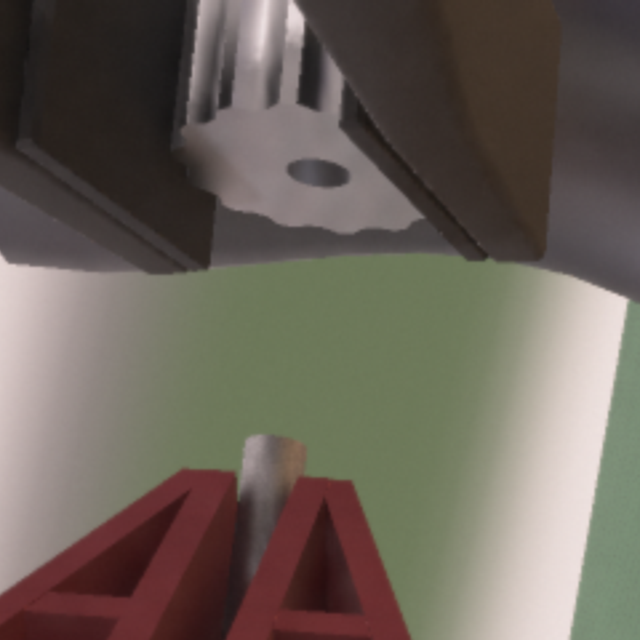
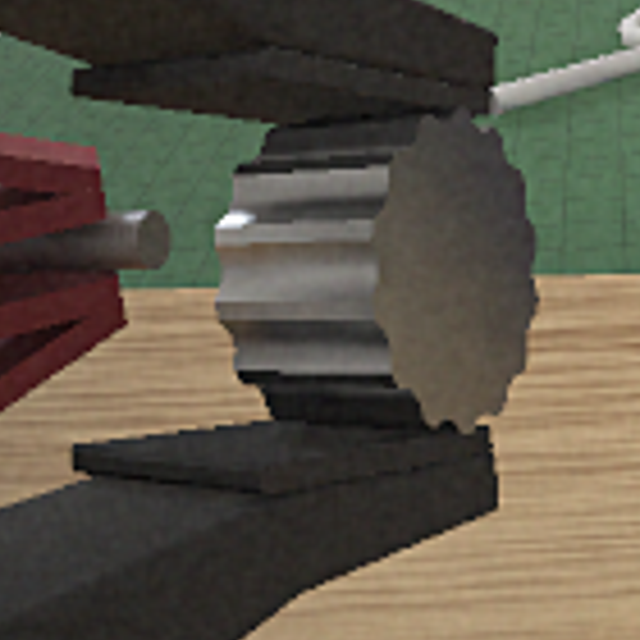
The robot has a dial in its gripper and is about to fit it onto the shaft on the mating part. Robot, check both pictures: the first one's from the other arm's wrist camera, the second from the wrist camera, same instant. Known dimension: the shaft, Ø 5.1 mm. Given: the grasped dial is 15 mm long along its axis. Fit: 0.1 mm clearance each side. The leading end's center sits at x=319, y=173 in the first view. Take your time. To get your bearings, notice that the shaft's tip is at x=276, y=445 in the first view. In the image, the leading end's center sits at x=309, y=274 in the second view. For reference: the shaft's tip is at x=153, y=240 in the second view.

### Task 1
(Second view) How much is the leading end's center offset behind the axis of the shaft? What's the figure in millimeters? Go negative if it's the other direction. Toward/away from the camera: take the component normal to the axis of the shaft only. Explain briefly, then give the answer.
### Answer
The second view: leading end at x=309, y=274, shaft at x=153, y=240
The first view: leading end at x=319, y=173, shaft at x=276, y=445
Let g be the gap along the axis, d the offset away from the second view's camera, and s the offset downward in the second view
s ≈ 3.1 mm
In the second view it looks 12.9 mm out along the axis: 0.74 g + 0.67 d - 0.01 s = 12.9
In the first view it looks 22.5 mm out along the axis: 0.95 g - 0.29 d + 0.14 s = 22.5
Solving: g = 21.8 mm, d = -4.8 mm
=> -4.8

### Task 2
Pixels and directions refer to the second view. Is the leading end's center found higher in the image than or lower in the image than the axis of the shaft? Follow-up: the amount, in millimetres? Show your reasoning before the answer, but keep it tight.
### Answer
Leading end at x=309, y=274, shaft at x=153, y=240
Gap along the axis ≈ 21.9 mm
Pushed straight on, it lands at x=120, y=278
Its miss has a component of 37.4 px toward the bottom of the picture
Scale that way ≈ 11.93 px/mm
Offset = 37.4 / 11.93 = 3.1 mm
=> Lower, 3.1 mm

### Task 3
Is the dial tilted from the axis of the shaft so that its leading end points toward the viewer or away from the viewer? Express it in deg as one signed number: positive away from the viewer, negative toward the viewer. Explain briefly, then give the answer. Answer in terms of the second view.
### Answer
Leading end at x=309, y=274
10 mm back along its center line: x=406, y=272
If it were straight, that would be at x=410, y=271
The difference has a component of 3.5 px toward the viewer
At about 6.68 px/mm, that's 3.5 / 6.68 = 0.5 mm
Its back end leans asin(0.5 / 10) = 3° that way, so its leading end points away from the viewer
=> 3

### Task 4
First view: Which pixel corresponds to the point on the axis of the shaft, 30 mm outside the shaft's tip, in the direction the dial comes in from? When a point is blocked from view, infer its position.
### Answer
x=316, y=116

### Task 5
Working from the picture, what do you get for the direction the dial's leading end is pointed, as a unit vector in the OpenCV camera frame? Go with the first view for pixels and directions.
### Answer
[-0.06, 0.98, -0.18]

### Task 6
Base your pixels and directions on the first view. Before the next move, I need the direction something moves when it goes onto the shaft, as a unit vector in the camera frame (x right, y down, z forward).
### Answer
[-0.08, 0.97, -0.23]

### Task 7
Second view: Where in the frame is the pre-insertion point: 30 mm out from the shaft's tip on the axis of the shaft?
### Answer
x=421, y=230

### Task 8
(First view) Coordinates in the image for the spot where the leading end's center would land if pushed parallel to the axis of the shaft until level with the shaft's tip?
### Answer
x=289, y=424

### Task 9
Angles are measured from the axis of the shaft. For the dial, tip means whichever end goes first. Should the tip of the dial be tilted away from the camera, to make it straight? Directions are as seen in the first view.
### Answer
No
